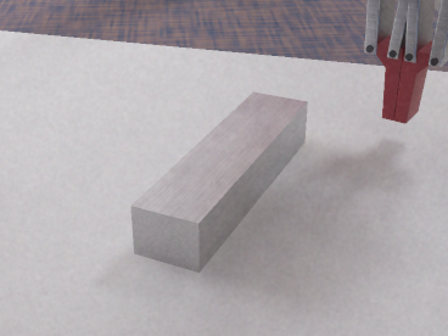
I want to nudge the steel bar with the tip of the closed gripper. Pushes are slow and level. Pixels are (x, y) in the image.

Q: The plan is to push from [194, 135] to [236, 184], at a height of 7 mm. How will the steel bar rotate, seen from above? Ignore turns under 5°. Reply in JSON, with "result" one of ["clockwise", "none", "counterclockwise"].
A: {"result": "clockwise"}
